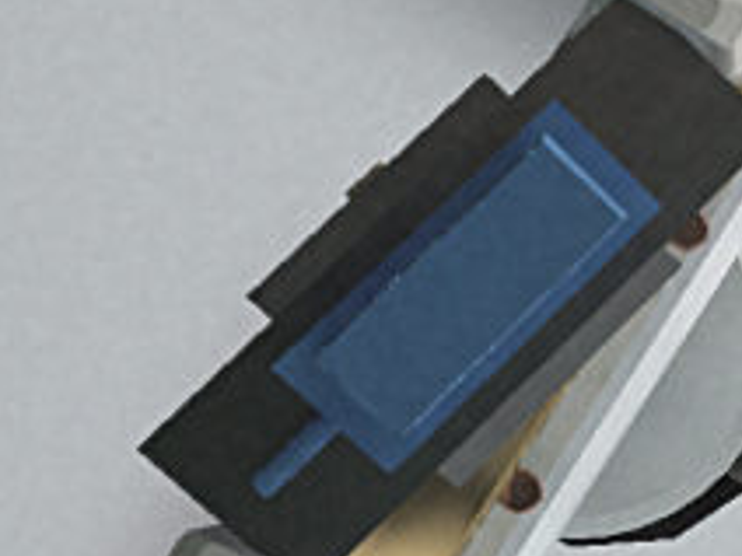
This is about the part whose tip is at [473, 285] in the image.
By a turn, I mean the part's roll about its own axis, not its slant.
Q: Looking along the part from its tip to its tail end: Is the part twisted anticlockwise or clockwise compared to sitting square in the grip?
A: Clockwise
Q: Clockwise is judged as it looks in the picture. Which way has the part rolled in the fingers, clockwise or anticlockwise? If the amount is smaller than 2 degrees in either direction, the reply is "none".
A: Clockwise
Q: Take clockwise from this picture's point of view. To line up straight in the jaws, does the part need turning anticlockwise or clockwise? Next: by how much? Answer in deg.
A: Anticlockwise, 12.8 degrees
